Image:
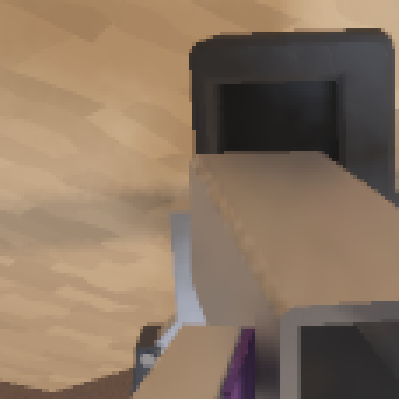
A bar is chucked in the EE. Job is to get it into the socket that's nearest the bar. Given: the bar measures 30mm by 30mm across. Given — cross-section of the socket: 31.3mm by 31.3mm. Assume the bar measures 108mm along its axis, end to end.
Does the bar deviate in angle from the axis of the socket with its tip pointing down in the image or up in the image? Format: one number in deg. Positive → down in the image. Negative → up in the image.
0
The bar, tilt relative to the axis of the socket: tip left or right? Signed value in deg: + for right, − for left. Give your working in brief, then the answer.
Tip at x=258, y=219
50 mm back along its center line: x=304, y=283
If it were straight, that would be at x=227, y=288
The difference has a component of 76.5 px right
At about 5.77 px/mm, that's 76.5 / 5.77 = 13.3 mm
Its tail end leans asin(13.3 / 50) = 15° that way, so its tip points left
Answer: -15
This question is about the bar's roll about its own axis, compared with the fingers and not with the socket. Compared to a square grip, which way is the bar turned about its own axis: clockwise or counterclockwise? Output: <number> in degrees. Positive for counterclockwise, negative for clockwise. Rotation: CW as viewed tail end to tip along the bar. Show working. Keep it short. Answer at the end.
Across its tip, its midline runs from x=190, y=222 to x=325, y=217
Square in the fingers, that would run from x=190, y=222 to x=325, y=217
So it's rolled about 0°
Answer: 0
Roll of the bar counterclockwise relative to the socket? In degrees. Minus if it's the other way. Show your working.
Across its tip, its midline runs from x=190, y=222 to x=325, y=217
Matched to the socket, that would run from x=190, y=226 to x=325, y=213
So it's rolled about 3° clockwise
Answer: -3
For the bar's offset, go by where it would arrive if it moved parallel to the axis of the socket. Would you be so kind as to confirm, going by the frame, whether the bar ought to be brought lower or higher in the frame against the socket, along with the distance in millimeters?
Higher, 10.5 mm
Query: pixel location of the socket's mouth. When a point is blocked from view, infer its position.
x=276, y=143
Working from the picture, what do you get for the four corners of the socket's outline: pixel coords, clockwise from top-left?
x=212, y=85, x=336, y=80, x=340, y=202, x=219, y=205
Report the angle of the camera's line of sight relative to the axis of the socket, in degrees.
11 deg
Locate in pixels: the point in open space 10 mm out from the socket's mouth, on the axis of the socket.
x=272, y=150
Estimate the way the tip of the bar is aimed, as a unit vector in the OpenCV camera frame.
[-0.27, -0.29, 0.92]
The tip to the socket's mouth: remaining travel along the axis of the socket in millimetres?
Can't tell exactly from nearly end-on: probably 28 to 55 mm. A look from the side would help.
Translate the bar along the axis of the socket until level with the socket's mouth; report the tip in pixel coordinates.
x=275, y=184
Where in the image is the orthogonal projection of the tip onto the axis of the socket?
x=259, y=172
